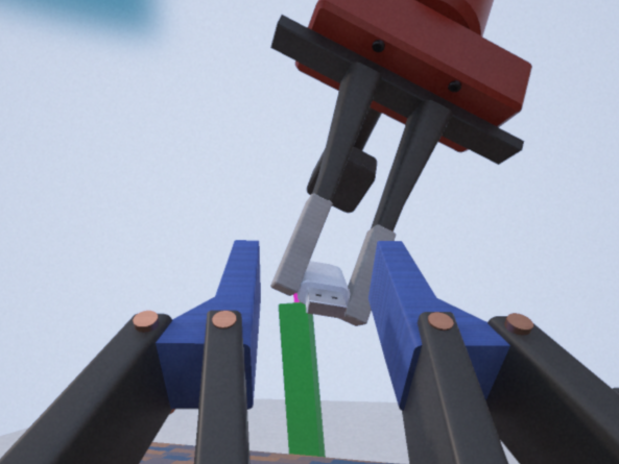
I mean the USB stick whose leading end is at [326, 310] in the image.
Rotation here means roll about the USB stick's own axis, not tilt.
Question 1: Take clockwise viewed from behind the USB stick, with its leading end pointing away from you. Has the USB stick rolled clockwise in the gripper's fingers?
yes
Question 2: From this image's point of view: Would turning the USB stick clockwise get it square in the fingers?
yes
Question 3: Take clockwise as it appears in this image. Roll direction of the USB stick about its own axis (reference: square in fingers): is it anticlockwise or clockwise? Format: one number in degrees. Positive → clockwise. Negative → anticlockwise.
-16
